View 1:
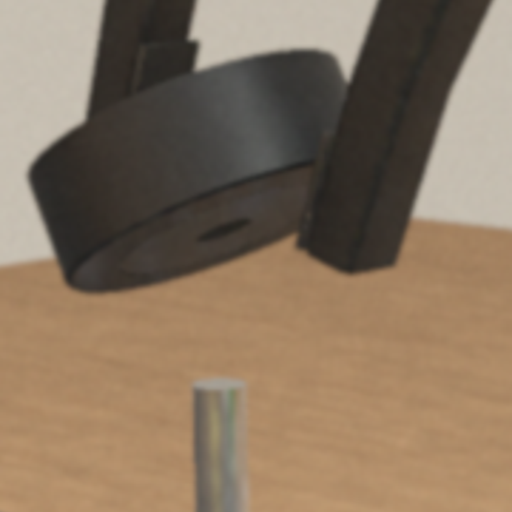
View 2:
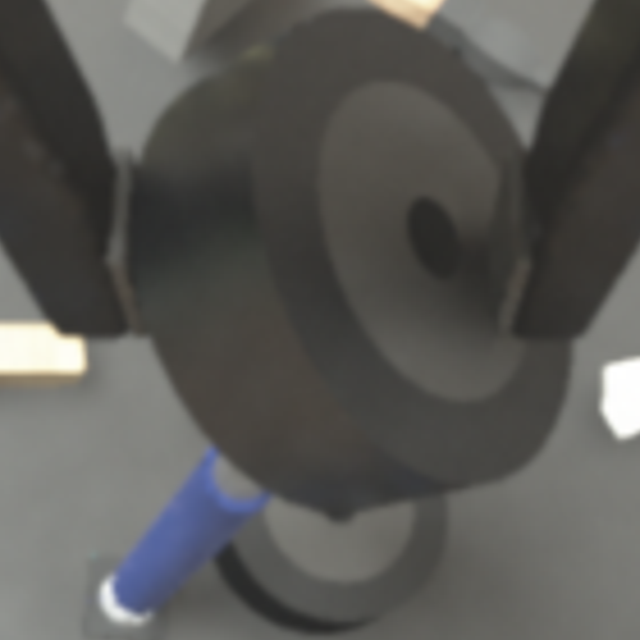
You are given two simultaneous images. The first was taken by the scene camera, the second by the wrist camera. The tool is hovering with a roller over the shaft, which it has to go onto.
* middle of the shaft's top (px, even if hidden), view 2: (296, 412)
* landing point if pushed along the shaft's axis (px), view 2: (246, 368)
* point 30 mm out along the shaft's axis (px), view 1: (214, 207)

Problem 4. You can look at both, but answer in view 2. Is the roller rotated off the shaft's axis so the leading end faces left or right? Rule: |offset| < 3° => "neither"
left
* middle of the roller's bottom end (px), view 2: (307, 285)
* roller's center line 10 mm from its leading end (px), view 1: (202, 174)

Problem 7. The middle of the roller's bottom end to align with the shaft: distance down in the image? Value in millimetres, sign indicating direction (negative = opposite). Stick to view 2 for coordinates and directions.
5.5

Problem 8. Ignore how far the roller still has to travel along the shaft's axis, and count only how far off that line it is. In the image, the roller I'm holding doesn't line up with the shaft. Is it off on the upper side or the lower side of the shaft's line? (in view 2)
upper
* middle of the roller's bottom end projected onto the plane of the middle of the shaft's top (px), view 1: (228, 394)
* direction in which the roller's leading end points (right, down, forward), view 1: [0.32, 0.91, -0.25]

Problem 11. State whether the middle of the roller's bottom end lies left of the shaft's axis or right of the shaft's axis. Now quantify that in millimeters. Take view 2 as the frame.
7.1 mm left

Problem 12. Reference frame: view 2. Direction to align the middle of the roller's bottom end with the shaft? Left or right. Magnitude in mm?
7.1 mm right
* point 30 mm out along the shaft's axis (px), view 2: (371, 328)
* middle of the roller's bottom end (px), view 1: (224, 230)

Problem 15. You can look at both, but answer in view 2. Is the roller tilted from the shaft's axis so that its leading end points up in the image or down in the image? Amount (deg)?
2° up
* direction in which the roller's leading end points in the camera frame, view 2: [-0.72, 0.21, 0.66]
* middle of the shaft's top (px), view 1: (219, 384)
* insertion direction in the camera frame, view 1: [0.04, 0.99, 0.14]
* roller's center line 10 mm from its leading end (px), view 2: (370, 261)
